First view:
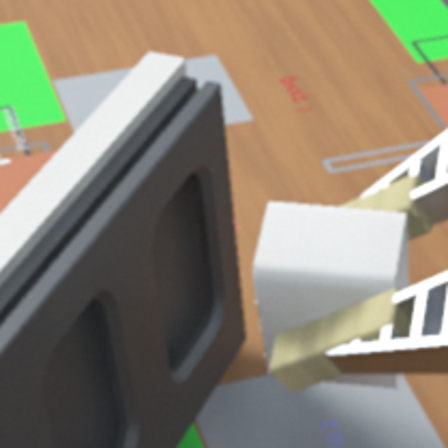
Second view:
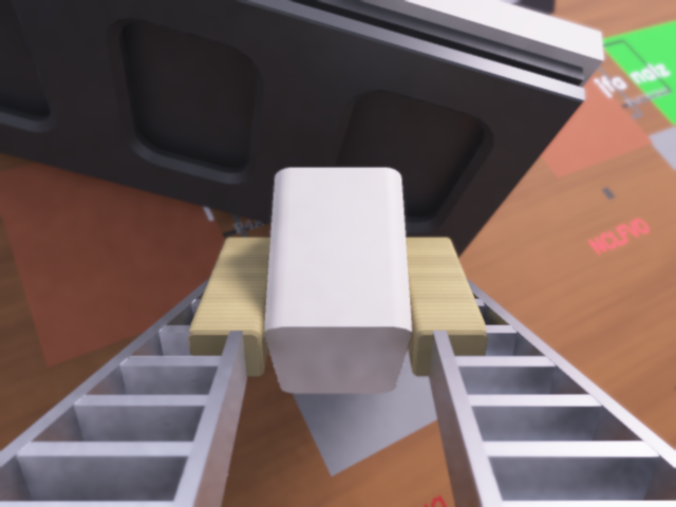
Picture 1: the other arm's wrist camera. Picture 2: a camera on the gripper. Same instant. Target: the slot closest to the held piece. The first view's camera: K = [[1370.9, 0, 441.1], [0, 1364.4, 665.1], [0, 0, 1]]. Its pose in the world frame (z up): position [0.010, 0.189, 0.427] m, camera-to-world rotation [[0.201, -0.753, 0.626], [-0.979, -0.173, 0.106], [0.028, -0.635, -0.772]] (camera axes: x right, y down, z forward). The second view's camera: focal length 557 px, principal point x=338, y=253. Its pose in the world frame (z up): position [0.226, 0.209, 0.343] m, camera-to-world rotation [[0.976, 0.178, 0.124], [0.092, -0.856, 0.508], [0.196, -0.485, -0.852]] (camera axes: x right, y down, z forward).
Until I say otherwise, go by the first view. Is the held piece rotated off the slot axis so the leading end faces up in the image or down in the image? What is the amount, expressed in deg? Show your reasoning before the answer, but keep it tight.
Leading end at x=269, y=292
10 mm back along its center line: x=317, y=296
If it were straight, that would be at x=315, y=301
The difference has a component of 5.6 px up in the image
At about 4.99 px/mm, that's 5.6 / 4.99 = 1.1 mm
Its tail end leans asin(1.1 / 10) = 6° that way, so its leading end points down in the image
=> down, 6 degrees
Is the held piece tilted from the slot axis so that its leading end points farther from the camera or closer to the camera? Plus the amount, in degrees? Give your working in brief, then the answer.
If it were straight, the held piece would be seen about 71° from end-on
It's seen about 79° from end-on
Its tail end leans 79 - 71 = 8° farther from the camera, so its leading end points closer to the camera
=> closer, 8 degrees
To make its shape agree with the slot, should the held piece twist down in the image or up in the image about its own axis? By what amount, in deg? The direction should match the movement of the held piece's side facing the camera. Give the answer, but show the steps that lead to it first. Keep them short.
Across its leading end, its midline runs from x=261, y=330 to x=278, y=255
Matched to the slot, that would run from x=260, y=323 to x=279, y=263
So it's rolled about 11° down in the image
=> up, 11 degrees
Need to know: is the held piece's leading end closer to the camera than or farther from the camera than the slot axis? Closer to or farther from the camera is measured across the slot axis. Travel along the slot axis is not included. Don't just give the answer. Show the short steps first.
The first view: leading end at x=269, y=292, slot at x=191, y=276
The second view: leading end at x=337, y=222, slot at x=398, y=172
Let g be the gap along the axis, d the offset away from the first view's camera, and s the offset downward in the first view
s ≈ -0.1 mm
In the first view it looks 16.2 mm out along the axis: 0.92 g + 0.38 d = 16.2
In the second view it looks -9.6 mm across the axis (right is positive): 0.66 d - 0.75 s = -9.6
Solving: g = 23.7 mm, d = -14.7 mm
=> closer
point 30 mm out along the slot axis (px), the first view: x=320, y=303
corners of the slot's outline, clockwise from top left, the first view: x=206, y=162, x=223, y=314, x=176, y=385, x=152, y=231
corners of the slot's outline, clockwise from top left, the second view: x=359, y=90, x=494, y=129, x=427, y=233, x=323, y=205
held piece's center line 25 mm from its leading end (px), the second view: x=337, y=350
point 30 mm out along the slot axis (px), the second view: x=379, y=288
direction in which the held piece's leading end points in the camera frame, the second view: [0.00, -0.87, 0.50]
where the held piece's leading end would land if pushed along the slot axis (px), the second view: x=358, y=131
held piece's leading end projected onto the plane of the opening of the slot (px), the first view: x=164, y=270
